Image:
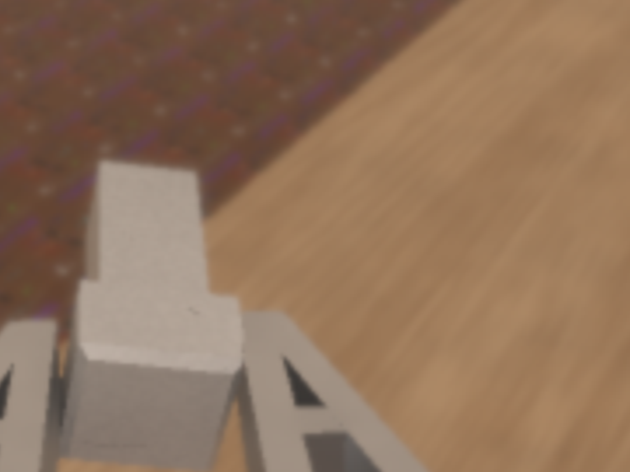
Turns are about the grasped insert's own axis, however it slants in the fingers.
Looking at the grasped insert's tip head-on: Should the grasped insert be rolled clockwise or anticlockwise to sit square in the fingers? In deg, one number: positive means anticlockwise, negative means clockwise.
-11.3

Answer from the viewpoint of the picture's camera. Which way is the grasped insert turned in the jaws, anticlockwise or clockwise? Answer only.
Clockwise

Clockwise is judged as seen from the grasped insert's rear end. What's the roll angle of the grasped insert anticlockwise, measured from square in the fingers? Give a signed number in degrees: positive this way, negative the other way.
-11.3

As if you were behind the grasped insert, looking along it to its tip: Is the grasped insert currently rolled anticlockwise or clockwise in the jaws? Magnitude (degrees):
Clockwise, 11.3°
